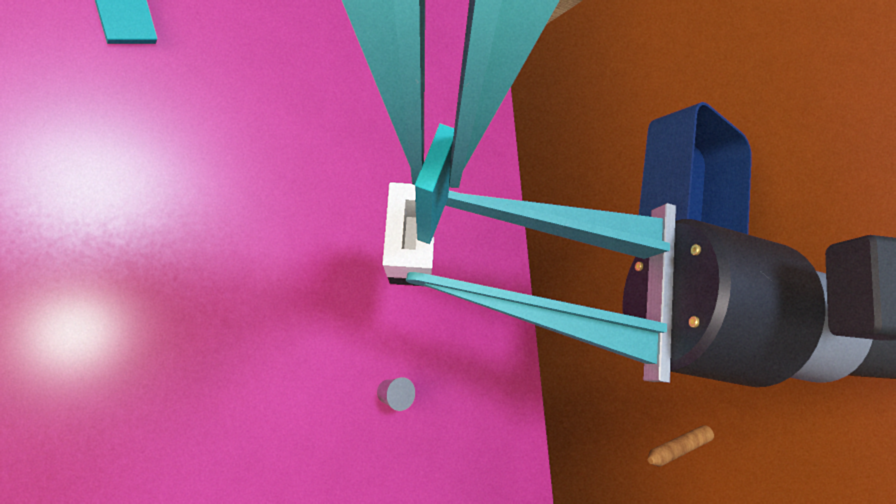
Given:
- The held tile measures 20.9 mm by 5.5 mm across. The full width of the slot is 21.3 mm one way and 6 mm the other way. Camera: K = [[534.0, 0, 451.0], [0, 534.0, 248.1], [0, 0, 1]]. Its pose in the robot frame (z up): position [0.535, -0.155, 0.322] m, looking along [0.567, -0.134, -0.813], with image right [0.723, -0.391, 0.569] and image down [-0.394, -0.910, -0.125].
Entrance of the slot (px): (410, 224)
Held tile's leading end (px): (432, 219)
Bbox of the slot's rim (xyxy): [401, 198, 419, 250]
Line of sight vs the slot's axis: 16.5°
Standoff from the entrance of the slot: 3 mm
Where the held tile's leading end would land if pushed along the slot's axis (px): (432, 221)
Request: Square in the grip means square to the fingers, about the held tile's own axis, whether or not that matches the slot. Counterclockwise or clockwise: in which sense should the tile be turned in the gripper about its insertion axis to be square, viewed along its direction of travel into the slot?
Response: Counterclockwise
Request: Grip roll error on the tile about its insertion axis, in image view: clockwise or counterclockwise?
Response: clockwise
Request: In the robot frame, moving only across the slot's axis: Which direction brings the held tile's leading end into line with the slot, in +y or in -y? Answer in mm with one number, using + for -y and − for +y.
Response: -3
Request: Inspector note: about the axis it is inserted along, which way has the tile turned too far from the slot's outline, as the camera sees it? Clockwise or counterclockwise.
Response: clockwise
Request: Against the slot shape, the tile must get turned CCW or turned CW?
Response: CCW
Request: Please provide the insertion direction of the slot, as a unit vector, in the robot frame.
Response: [0.42, -0.33, -0.85]
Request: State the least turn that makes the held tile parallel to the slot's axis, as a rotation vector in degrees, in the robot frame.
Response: [0, 0, 0]
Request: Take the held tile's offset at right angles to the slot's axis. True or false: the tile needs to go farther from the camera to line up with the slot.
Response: False
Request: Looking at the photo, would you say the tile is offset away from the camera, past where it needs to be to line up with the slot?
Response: Yes
